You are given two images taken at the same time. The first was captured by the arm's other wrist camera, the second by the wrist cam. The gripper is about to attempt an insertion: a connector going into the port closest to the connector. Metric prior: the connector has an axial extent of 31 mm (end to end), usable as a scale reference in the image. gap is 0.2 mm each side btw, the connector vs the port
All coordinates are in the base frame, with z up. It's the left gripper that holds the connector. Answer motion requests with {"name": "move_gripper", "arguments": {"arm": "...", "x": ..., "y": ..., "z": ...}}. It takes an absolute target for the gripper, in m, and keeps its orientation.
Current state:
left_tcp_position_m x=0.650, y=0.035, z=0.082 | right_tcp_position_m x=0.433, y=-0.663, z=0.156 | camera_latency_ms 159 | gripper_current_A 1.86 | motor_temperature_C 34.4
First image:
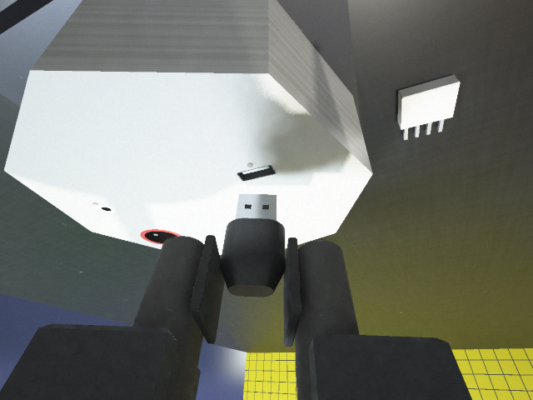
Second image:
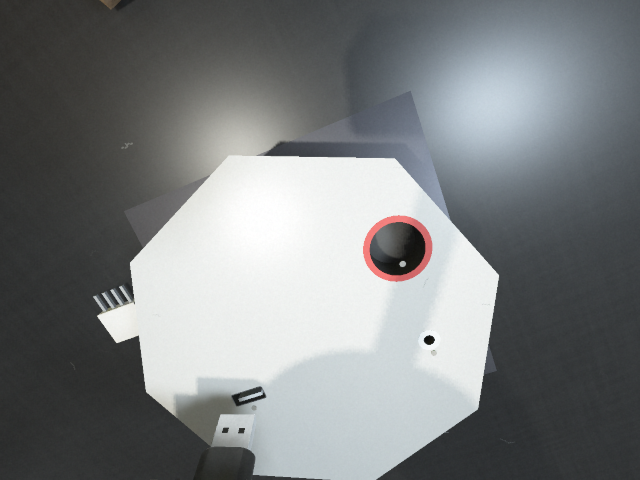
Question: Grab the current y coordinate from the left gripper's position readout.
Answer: 0.035 m

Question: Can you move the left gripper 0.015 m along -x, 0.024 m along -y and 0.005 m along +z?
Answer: {"name": "move_gripper", "arguments": {"arm": "left", "x": 0.635, "y": 0.011, "z": 0.087}}
